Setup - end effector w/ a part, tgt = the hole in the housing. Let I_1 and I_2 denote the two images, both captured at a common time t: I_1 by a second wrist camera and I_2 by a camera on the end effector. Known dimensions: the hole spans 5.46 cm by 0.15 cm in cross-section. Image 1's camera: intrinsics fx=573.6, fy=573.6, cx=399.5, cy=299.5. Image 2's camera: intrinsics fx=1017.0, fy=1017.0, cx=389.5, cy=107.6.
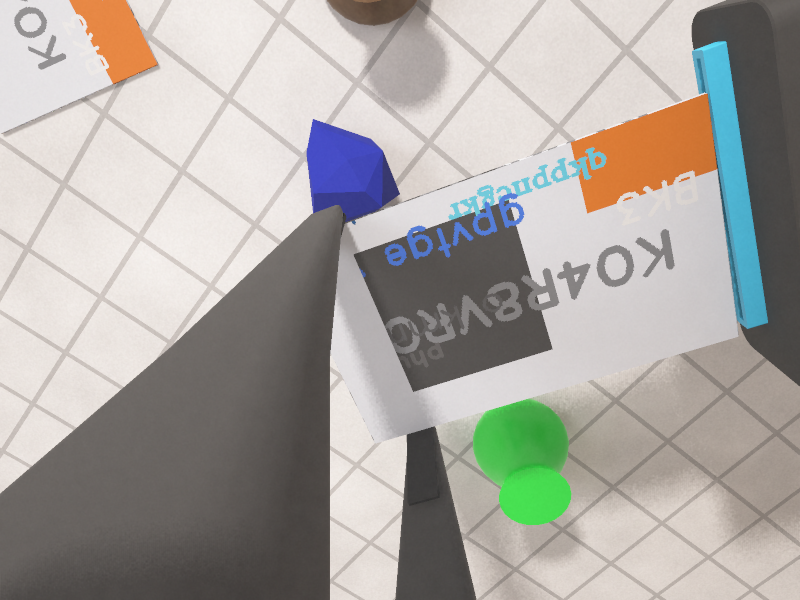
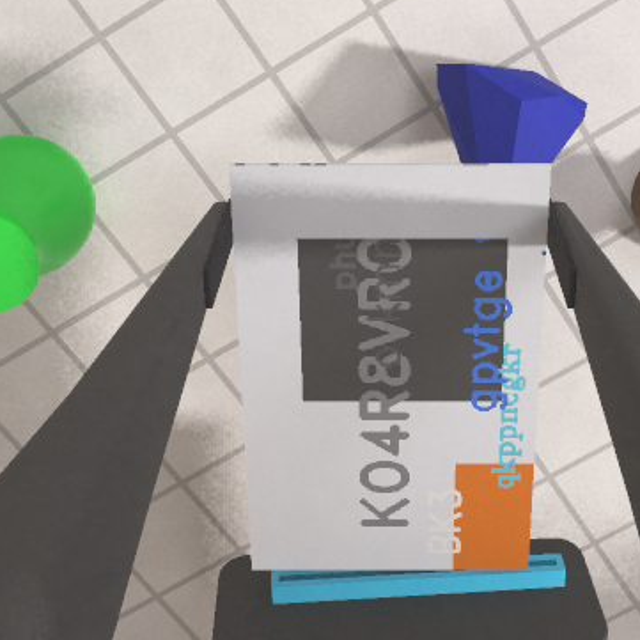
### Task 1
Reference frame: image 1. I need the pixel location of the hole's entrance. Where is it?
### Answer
[721, 199]

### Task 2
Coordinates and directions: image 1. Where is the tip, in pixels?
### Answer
[724, 225]

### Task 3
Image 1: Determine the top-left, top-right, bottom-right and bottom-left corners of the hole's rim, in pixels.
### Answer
[697, 63], [701, 63], [743, 317], [739, 314]

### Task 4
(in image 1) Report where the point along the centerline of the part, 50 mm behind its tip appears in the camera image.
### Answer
[485, 303]

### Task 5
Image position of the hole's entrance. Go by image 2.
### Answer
[418, 570]

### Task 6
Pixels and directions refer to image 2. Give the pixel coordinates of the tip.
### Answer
[390, 569]

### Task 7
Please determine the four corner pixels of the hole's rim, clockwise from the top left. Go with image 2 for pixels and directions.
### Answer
[283, 575], [551, 559], [553, 565], [283, 581]

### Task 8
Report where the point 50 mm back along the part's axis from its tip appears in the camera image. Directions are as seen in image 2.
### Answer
[390, 348]

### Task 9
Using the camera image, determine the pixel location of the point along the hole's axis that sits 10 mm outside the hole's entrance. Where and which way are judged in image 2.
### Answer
[419, 529]

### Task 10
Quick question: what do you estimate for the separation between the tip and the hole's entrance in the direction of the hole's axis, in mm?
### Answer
0.2 mm

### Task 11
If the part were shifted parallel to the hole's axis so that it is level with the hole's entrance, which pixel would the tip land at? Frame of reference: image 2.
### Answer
[390, 569]

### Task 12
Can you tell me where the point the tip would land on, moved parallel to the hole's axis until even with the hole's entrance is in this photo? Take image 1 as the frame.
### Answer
[724, 225]

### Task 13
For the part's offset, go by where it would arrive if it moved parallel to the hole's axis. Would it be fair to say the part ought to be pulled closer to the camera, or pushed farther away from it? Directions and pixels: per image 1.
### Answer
pulled

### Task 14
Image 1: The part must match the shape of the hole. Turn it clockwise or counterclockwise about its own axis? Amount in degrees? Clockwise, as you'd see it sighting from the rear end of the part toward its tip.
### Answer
Counterclockwise, 4°

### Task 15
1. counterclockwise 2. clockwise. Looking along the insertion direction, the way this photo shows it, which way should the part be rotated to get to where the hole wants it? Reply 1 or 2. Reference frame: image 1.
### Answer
1

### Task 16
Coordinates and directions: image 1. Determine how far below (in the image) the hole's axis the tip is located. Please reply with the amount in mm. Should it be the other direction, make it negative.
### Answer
5.0

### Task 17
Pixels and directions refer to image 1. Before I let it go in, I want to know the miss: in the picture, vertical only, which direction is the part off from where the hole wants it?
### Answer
Down

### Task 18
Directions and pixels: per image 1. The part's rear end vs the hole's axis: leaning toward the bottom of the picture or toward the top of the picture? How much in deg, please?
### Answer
0°

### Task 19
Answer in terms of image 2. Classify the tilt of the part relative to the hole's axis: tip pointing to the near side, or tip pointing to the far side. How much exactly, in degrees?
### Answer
0°
